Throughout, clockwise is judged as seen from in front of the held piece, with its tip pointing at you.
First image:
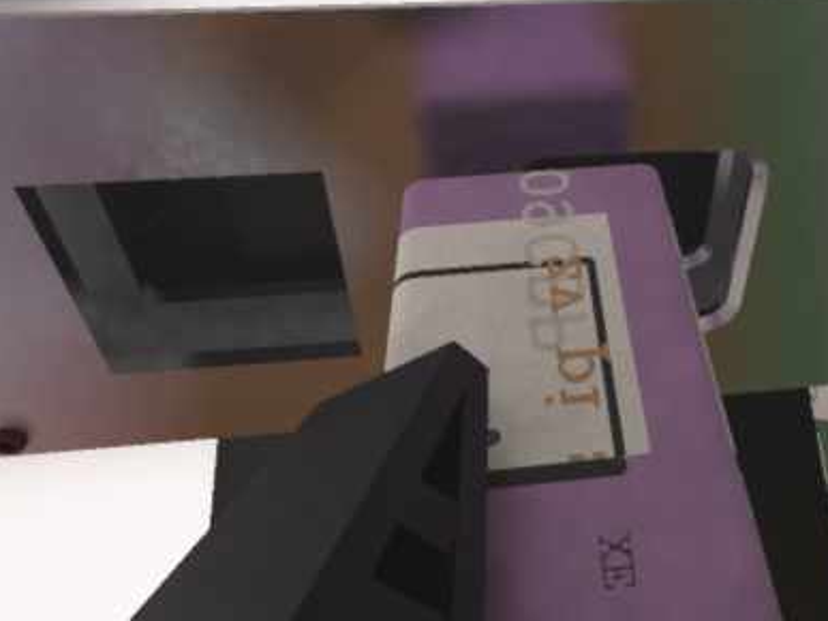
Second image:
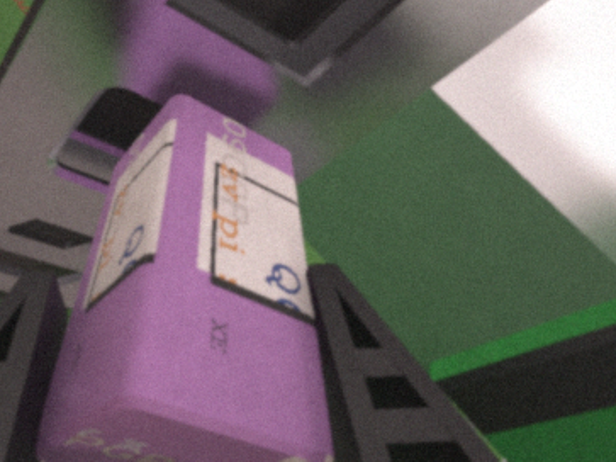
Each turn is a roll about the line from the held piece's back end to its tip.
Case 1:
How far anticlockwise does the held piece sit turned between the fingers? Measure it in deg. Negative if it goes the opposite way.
32

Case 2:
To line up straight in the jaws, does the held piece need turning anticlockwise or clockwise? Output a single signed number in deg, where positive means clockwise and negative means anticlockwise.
32
